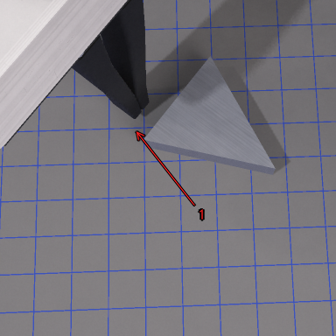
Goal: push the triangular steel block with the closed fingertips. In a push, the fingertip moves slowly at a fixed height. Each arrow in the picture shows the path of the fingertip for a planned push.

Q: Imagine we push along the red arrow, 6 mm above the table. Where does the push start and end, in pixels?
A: From [194, 205] to [137, 132]

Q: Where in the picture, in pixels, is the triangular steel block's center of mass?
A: [209, 124]

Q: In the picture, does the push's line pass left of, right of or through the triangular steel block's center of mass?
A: Left of it

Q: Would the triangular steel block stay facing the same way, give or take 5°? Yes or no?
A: No
